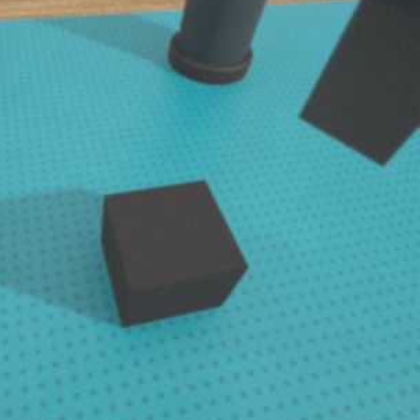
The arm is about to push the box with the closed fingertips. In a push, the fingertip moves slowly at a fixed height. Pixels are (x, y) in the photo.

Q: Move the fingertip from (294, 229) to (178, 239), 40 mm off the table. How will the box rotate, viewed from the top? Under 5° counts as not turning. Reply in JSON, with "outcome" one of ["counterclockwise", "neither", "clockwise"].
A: {"outcome": "neither"}
